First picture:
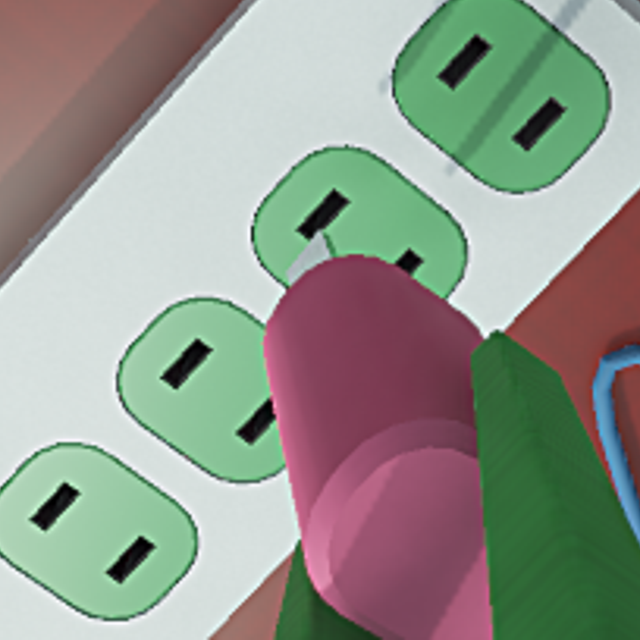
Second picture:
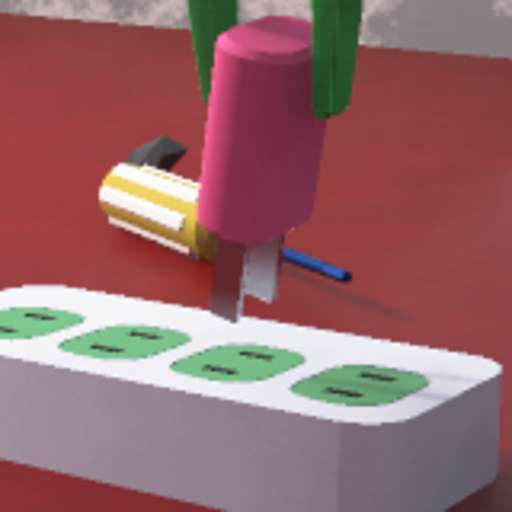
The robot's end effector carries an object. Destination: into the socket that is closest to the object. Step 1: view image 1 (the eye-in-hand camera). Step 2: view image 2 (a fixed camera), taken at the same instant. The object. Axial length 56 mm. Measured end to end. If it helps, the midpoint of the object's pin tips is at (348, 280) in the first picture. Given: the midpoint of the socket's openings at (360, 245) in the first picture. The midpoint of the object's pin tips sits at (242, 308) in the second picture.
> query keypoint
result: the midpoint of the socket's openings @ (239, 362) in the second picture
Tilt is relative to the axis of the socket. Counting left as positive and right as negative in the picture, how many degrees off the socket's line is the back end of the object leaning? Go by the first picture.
-13°

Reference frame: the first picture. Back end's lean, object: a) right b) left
a

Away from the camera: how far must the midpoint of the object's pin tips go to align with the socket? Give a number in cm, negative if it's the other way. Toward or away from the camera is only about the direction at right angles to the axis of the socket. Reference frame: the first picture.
0.1

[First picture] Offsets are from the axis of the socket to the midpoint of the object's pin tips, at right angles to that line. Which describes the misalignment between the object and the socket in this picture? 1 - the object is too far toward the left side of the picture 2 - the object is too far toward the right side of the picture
1

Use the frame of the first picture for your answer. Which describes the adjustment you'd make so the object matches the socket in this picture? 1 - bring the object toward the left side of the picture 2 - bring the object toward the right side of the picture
2

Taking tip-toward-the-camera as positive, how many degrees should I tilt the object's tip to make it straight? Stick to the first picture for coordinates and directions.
7 degrees
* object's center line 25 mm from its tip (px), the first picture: (388, 378)
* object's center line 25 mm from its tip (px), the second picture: (258, 189)
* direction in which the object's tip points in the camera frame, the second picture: [-0.13, 0.86, 0.49]
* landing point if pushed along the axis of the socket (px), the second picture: (242, 361)
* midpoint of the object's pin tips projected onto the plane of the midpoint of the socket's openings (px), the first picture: (355, 240)

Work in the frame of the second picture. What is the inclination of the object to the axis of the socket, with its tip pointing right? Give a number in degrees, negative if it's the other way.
-7

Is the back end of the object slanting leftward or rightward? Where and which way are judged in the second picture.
It slants rightward.
